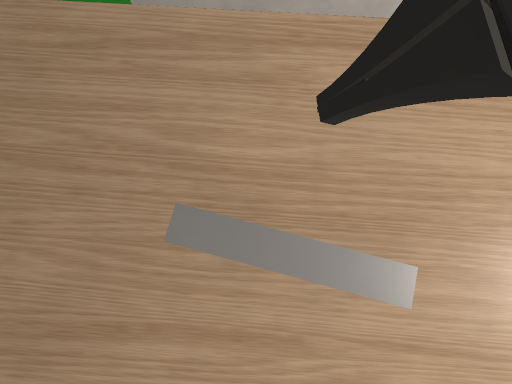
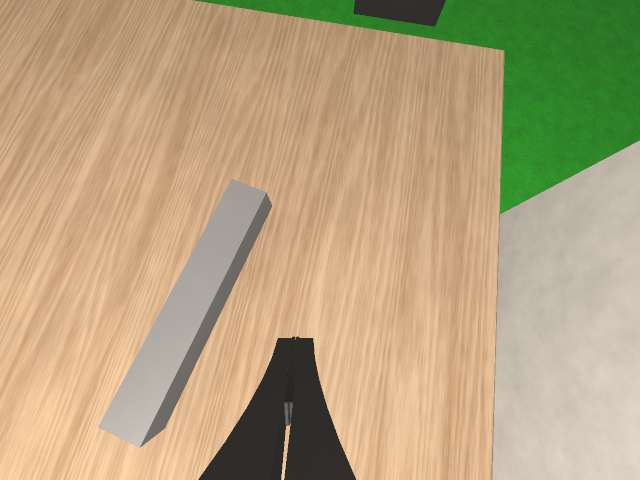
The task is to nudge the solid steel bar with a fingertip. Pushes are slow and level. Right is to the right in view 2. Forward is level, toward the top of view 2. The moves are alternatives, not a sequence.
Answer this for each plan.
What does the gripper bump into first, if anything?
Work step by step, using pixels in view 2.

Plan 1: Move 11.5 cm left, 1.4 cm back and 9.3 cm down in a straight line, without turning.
Path of the gripper's tip: (296, 346) to (160, 351)
Height above the table: 9.7 cm to 0.4 cm
After 10.3 cm, a finger hits the solid steel bar at (185, 356).
Answer: The solid steel bar

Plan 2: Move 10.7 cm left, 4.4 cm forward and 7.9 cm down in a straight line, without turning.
Path of the gripper's tip: (296, 346) to (170, 276)
Height above the table: 9.7 cm to 1.8 cm
After 11.3 cm, a finger hits the solid steel bar at (189, 291).
Answer: The solid steel bar
